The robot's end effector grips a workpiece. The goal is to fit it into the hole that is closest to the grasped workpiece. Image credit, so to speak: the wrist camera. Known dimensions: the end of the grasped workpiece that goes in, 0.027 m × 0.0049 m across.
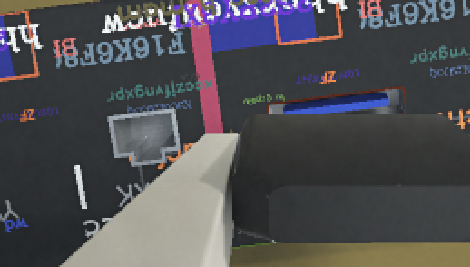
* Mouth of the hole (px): (336, 109)
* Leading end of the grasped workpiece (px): (343, 129)
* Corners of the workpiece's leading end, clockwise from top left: (257, 113), (428, 113), (427, 144), (257, 144)
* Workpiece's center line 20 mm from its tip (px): (354, 155)
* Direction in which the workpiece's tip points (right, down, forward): [-0.03, -0.17, 0.99]
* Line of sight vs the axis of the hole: 10°
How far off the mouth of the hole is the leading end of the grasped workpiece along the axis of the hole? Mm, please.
Hard to tell when looking along the axis: about 33 to 52 mm. A side view would settle it.
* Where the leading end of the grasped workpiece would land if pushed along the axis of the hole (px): (335, 94)
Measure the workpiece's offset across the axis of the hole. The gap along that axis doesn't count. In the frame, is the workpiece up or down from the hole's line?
It's up from the line in the frame.
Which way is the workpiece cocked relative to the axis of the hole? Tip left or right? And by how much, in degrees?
Left, 2°
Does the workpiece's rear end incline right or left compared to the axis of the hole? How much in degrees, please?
Right, 2°
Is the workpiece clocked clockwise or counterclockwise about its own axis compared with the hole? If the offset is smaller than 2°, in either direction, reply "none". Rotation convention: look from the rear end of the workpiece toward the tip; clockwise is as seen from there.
Clockwise
